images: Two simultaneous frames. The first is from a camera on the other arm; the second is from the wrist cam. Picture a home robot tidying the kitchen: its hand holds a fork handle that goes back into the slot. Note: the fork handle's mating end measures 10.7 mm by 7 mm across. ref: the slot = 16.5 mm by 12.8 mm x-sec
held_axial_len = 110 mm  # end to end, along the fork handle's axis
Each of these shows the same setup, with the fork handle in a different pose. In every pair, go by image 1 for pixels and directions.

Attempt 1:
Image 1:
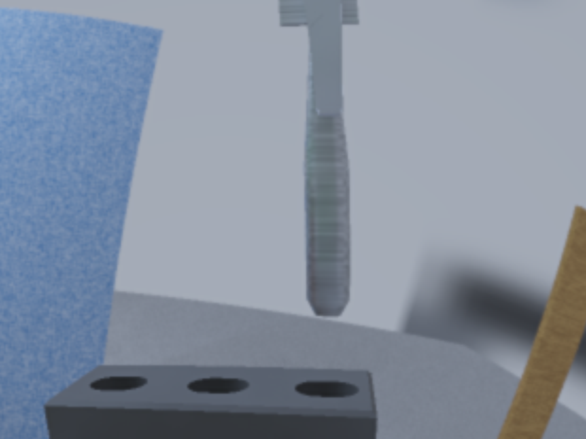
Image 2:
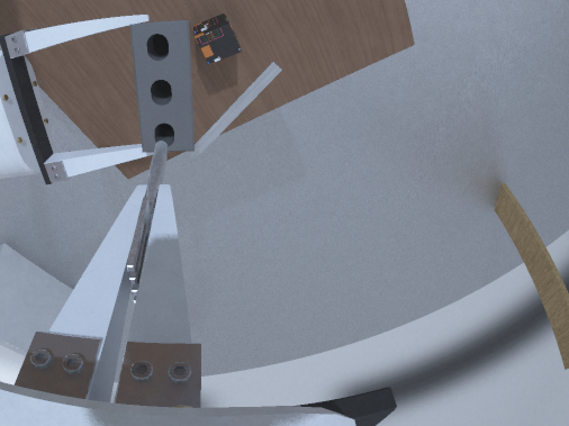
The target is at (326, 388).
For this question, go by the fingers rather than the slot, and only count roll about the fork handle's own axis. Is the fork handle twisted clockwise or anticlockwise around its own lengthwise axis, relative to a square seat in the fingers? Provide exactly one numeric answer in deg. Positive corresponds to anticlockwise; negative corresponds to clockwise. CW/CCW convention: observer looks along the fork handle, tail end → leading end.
0
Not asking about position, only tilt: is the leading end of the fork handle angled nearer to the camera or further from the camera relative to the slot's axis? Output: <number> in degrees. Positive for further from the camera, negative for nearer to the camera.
0
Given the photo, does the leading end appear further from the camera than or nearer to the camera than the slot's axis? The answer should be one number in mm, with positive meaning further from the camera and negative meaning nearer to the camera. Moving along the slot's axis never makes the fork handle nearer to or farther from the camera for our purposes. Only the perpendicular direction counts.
0.0
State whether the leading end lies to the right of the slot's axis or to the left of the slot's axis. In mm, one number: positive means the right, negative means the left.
0.0
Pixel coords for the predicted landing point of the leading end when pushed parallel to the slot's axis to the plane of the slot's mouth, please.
(326, 388)

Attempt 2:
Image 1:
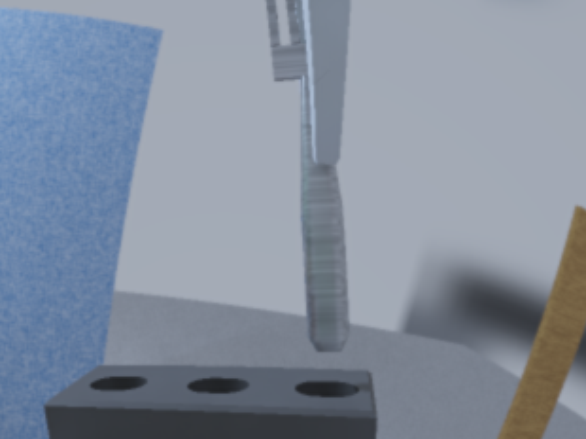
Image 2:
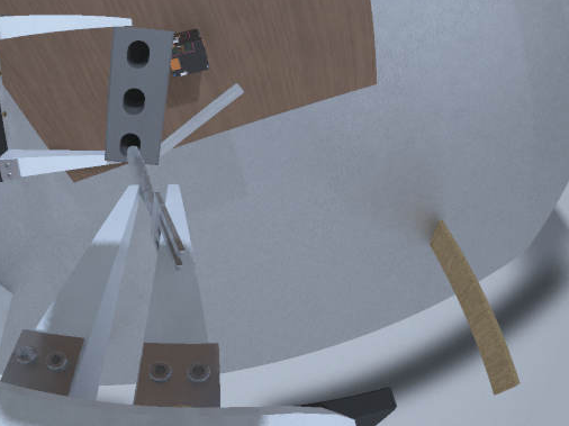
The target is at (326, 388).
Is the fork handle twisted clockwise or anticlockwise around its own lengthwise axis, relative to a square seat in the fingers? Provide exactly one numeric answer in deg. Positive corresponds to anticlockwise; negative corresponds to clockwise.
-10
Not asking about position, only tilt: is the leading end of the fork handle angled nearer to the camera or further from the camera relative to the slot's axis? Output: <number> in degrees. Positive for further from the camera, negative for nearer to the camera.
-9
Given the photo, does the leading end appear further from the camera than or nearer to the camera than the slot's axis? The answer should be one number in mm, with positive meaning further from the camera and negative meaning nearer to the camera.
1.6
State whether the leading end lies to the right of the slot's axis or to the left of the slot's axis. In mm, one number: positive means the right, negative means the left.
0.4
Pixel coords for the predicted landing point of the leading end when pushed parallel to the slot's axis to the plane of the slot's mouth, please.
(328, 386)

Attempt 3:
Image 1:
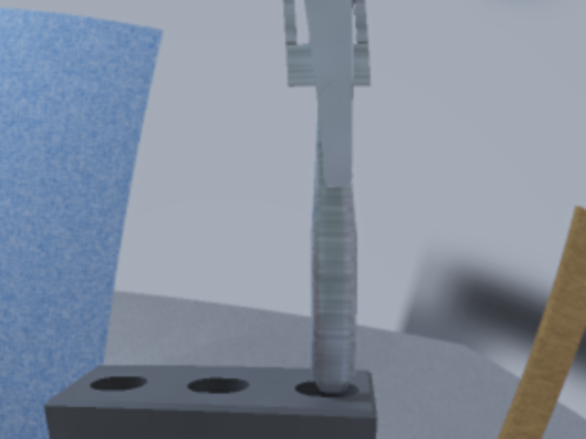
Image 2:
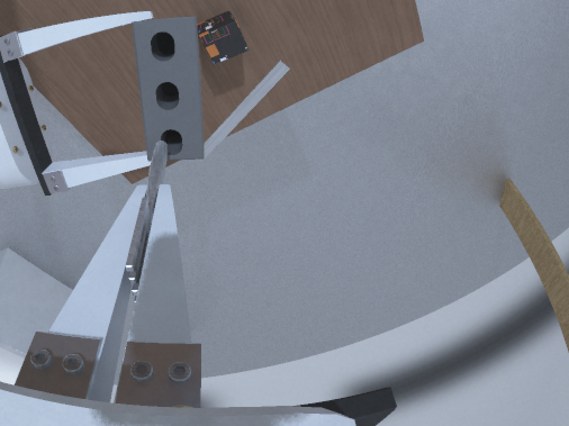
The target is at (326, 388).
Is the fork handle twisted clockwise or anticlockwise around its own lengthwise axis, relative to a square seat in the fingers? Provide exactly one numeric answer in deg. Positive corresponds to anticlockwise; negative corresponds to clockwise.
2
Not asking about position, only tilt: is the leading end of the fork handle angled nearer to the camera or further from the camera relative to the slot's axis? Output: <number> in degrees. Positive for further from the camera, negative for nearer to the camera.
0
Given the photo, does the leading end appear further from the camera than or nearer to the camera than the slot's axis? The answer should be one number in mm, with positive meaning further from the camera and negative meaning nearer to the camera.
-5.6
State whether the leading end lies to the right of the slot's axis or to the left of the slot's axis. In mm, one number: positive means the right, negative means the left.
1.4
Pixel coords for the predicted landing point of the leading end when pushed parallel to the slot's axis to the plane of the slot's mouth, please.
(332, 396)

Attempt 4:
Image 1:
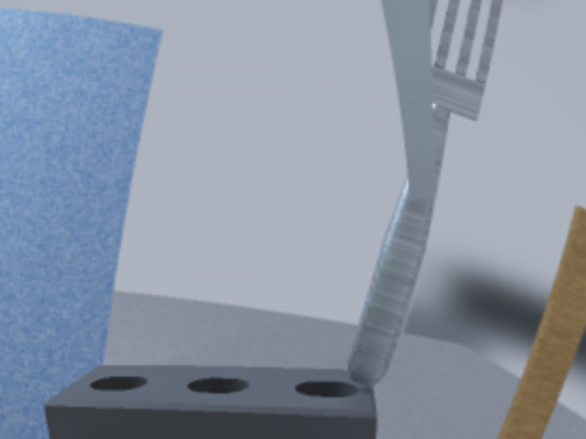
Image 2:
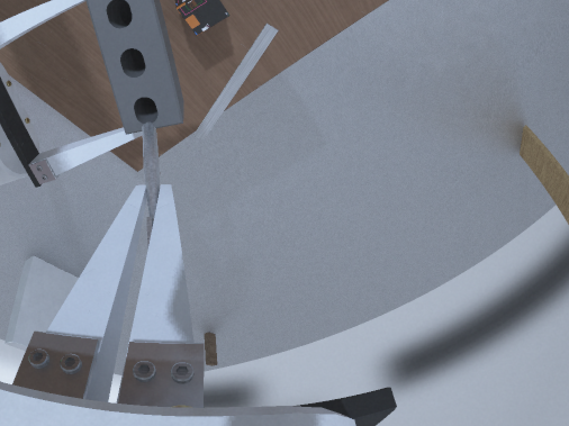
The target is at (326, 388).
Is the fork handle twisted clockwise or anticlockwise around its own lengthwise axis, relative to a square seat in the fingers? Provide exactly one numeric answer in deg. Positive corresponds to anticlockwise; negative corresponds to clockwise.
10
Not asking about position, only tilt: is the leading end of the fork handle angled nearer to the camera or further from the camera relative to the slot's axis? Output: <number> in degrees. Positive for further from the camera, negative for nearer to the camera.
-4
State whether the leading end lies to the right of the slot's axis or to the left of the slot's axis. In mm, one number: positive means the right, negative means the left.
8.9
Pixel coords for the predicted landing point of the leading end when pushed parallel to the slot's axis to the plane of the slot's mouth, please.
(361, 390)

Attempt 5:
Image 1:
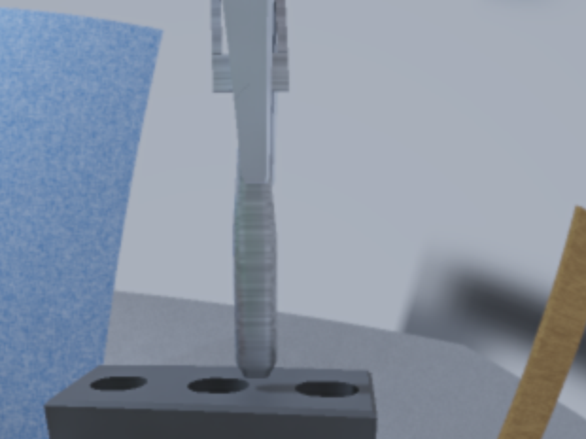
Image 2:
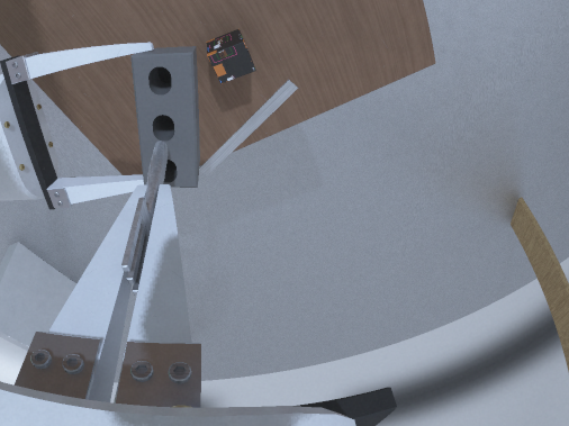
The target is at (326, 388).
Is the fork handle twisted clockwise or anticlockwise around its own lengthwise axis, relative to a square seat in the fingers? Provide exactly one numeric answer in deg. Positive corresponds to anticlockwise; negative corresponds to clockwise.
10
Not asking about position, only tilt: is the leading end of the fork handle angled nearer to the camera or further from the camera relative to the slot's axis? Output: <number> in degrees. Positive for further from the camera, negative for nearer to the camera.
-3
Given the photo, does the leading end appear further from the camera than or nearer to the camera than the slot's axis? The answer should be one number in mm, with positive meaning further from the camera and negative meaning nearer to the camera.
0.6
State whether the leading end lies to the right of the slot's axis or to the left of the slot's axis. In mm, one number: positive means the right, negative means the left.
-18.0
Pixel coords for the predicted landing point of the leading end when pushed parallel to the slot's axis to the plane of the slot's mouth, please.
(256, 387)
